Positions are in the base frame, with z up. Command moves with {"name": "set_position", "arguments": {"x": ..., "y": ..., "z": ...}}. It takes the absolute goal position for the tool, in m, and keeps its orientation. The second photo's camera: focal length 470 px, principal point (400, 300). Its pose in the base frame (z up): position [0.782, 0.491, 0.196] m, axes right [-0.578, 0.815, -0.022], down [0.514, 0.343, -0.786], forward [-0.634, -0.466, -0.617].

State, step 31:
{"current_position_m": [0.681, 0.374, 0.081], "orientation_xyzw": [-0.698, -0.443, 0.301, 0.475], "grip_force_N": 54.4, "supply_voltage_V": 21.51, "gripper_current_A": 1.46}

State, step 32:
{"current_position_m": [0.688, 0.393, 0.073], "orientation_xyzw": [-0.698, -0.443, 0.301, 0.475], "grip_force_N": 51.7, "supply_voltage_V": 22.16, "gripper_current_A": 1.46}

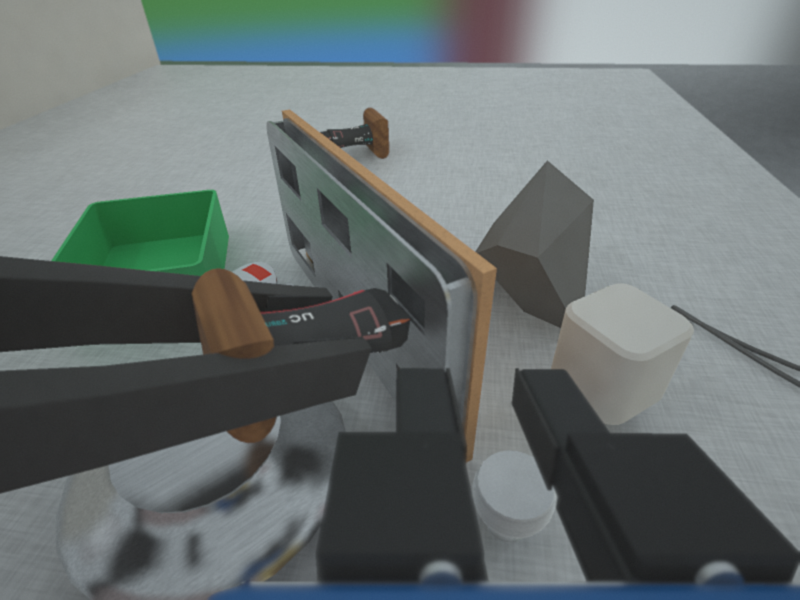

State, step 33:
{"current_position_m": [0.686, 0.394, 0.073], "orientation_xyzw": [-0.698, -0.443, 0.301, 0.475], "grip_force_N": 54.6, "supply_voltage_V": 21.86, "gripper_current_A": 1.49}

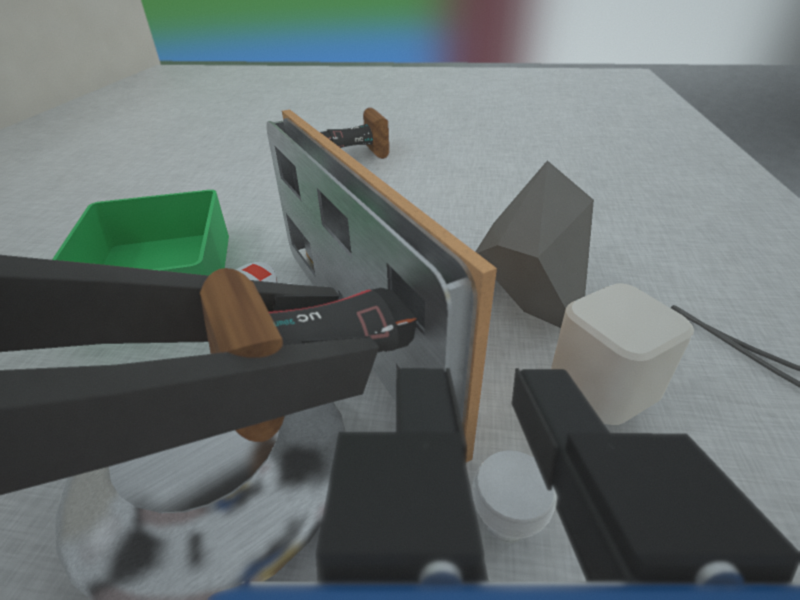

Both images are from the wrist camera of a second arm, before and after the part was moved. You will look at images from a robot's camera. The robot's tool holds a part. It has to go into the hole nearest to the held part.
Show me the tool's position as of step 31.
[0.681, 0.374, 0.081]

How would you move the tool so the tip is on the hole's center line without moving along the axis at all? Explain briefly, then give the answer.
Now at [0.686, 0.394, 0.073]
Move by [0.000, 0.000, 0.008]
x: 0.686 + 0.000 = 0.686
y: 0.394 + 0.000 = 0.394
z: 0.073 + 0.008 = 0.081
=> {"name": "set_position", "arguments": {"x": 0.686, "y": 0.394, "z": 0.081}}

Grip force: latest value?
54.6 N
